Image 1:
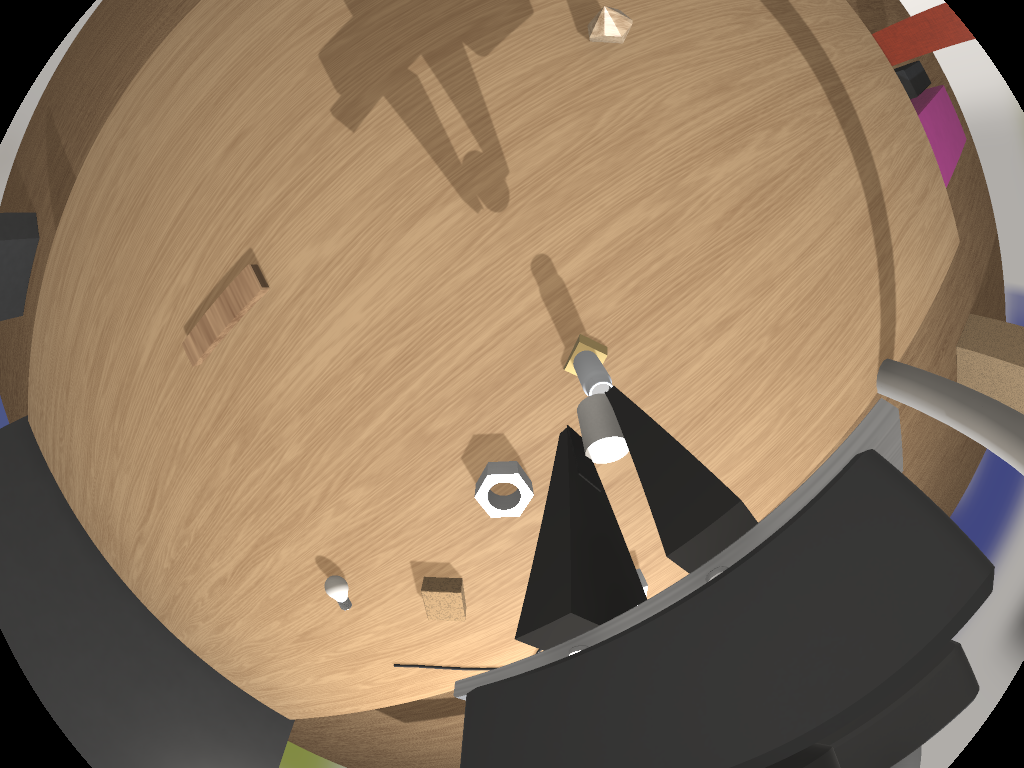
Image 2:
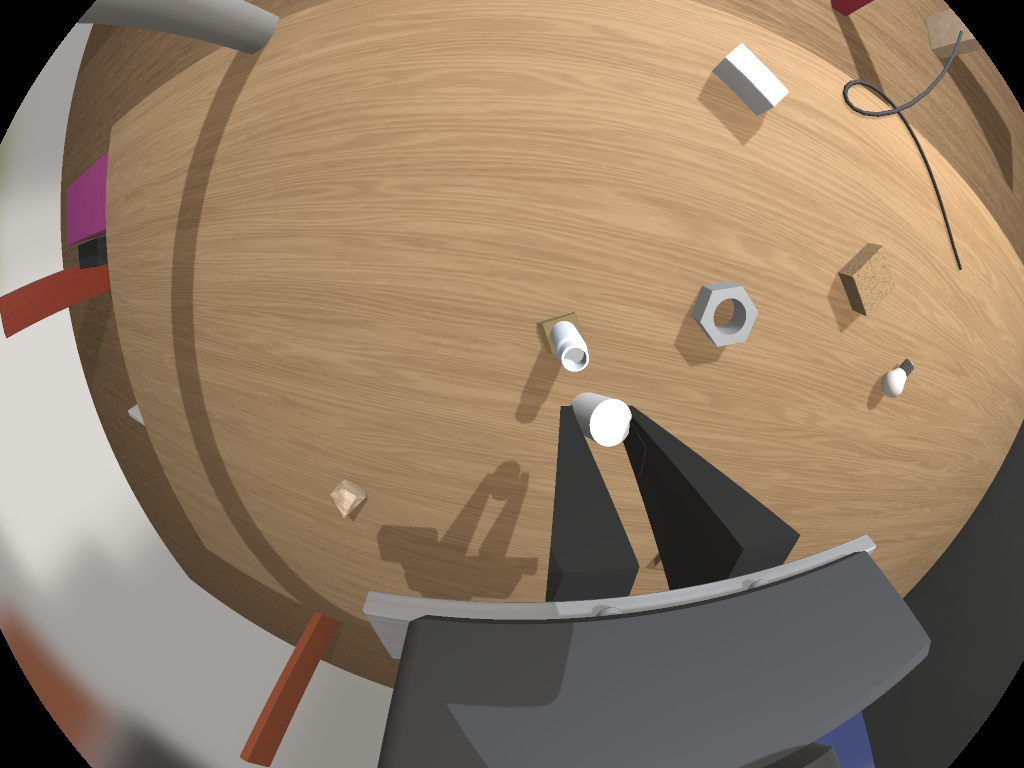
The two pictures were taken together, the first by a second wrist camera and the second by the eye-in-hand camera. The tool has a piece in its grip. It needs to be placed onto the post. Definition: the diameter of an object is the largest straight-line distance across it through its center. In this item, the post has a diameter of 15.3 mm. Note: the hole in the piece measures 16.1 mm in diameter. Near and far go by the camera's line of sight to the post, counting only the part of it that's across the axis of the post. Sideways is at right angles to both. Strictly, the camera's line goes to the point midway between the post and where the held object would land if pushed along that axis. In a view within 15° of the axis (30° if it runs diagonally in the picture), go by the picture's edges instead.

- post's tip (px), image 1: (602, 393)
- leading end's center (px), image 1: (597, 407)
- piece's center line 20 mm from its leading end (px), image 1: (606, 442)
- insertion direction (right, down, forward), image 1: [0.00, -0.39, 0.92]
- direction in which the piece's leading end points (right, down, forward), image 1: [-0.04, -0.70, 0.71]
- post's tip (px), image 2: (575, 358)
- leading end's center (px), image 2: (586, 413)
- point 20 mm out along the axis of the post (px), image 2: (581, 371)
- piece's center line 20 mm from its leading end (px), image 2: (606, 421)
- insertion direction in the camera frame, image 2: [0.00, -0.39, 0.92]
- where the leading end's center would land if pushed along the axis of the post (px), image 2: (575, 383)
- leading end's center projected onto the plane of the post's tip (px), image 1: (584, 378)

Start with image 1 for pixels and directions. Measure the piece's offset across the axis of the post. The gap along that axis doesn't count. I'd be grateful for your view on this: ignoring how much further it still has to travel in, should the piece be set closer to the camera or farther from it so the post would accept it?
farther

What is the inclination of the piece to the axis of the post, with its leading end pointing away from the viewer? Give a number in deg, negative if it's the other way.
-20

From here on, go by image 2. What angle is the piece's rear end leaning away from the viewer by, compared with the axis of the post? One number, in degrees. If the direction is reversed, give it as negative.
-10

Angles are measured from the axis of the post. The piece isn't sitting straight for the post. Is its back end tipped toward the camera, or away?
Toward
